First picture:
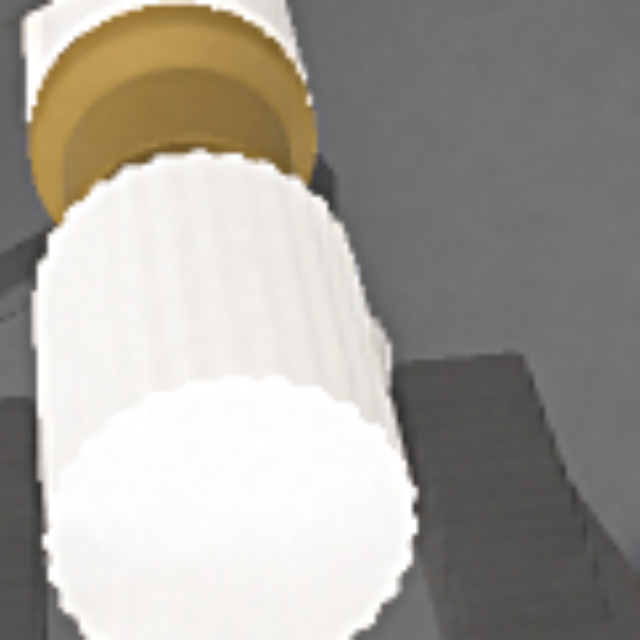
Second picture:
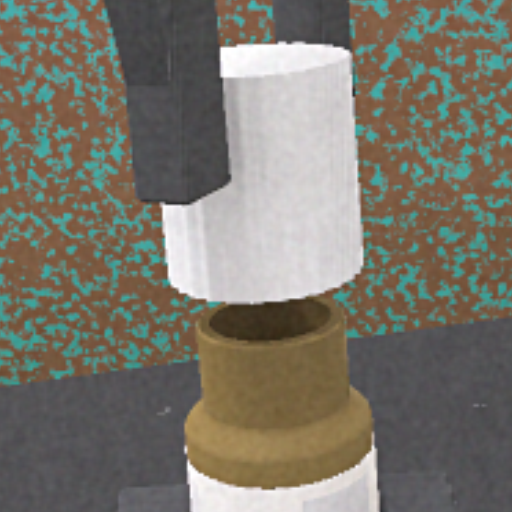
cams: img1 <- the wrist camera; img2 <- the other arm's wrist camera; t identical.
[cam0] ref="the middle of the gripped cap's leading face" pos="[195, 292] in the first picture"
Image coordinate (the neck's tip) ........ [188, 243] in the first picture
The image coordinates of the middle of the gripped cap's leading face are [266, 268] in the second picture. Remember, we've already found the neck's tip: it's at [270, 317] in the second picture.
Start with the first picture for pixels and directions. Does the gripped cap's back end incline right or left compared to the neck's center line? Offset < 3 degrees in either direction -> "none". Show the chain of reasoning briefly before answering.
Leading end at [195, 292]
20 mm back along its center line: [222, 474]
If it were straight, that would be at [222, 474]
The difference has a component of 0.0 px right
At about 15.36 px/mm, that's 0.0 / 15.36 = 0.0 mm
Its back end leans asin(0.0 / 20) = 0° that way
So: none
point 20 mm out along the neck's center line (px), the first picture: [213, 412]
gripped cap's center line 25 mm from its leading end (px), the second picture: [249, 64]
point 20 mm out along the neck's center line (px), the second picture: [257, 158]
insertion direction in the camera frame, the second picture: [0.08, 0.98, 0.19]
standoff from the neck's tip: 6.3 mm
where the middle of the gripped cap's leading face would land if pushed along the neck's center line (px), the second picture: [270, 317]
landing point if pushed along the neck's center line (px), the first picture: [188, 243]
